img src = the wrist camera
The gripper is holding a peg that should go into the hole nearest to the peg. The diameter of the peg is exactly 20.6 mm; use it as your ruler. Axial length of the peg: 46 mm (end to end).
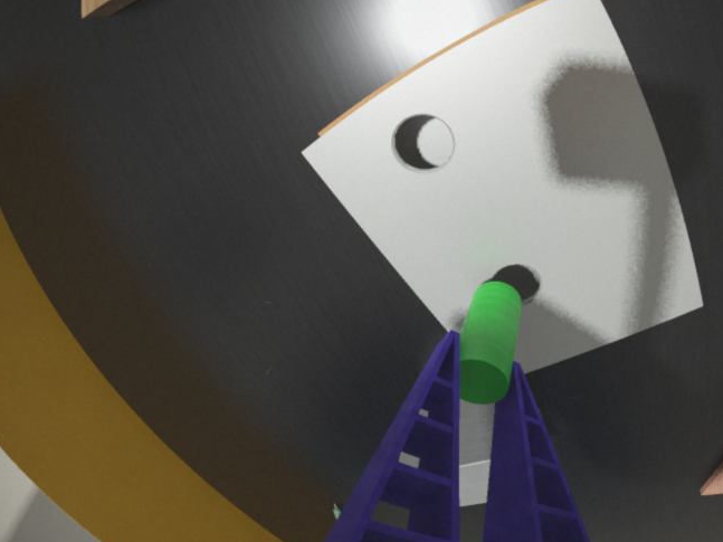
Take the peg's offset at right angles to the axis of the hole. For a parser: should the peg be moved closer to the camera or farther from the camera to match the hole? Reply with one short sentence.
It should be moved closer to the camera.
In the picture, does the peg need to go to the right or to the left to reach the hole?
It needs to go to the right.
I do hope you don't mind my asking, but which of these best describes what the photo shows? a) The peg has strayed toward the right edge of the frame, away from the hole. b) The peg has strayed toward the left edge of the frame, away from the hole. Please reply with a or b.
b
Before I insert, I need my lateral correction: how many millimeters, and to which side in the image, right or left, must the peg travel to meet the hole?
8.4 mm, right
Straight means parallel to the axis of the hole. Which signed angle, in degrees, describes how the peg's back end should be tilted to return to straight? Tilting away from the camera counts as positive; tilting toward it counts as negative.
+6°
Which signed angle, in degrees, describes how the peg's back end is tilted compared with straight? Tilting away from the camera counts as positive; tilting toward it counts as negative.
-6°
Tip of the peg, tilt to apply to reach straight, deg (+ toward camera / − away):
6°
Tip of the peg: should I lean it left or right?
Left.
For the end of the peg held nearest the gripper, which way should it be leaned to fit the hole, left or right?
right
